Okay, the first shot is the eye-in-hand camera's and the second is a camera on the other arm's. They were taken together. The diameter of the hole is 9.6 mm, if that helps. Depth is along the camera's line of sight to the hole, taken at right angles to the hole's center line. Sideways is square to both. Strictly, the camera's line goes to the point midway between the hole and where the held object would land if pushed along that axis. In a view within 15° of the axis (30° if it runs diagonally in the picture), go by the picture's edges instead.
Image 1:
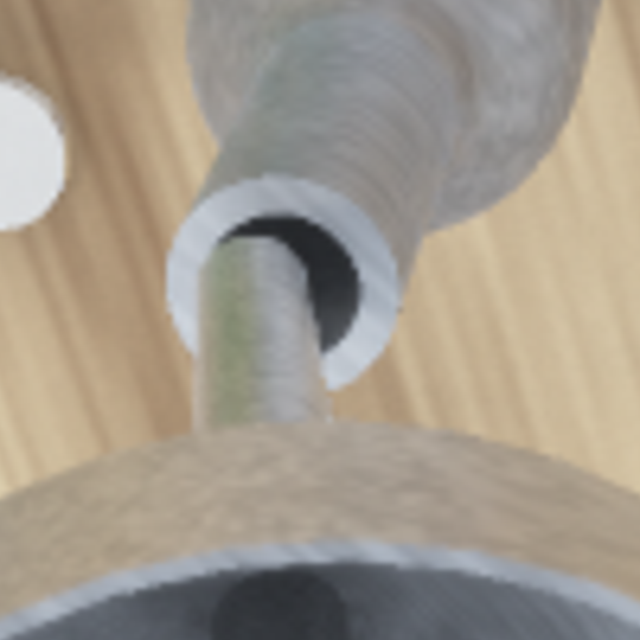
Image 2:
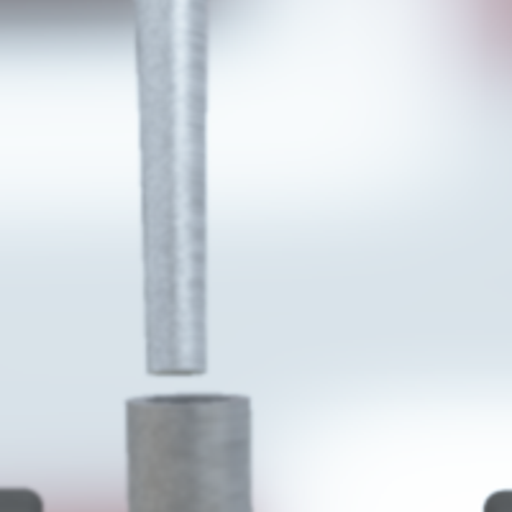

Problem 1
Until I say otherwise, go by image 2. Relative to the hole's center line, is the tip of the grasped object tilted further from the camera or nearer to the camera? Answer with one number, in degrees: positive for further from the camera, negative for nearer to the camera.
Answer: -11

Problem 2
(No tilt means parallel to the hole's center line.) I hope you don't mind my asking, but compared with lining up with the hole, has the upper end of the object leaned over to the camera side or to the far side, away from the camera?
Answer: Far side

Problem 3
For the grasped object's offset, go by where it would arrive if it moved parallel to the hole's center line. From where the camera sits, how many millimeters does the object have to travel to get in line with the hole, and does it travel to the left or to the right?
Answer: 1 mm, to the right

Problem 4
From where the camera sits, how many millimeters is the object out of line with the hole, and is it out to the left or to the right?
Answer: 1 mm, to the left

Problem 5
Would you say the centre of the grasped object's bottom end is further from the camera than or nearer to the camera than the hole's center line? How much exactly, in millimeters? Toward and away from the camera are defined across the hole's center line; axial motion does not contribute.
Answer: nearer, 1 mm

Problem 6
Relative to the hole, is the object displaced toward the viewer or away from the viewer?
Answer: Toward the viewer
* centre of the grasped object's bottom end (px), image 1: (251, 289)
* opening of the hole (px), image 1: (281, 289)
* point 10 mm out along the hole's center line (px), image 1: (255, 355)
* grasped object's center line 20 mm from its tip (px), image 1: (263, 431)
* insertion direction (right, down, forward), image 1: [0.19, -0.51, 0.84]
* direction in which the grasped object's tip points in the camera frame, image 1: [-0.01, -0.52, 0.86]
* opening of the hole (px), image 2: (187, 399)
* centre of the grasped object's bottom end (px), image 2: (176, 373)
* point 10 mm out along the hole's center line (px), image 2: (186, 309)
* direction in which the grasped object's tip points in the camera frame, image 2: [0.01, 1.00, -0.02]
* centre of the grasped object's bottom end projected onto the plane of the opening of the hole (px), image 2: (177, 400)
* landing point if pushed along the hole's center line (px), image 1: (260, 269)
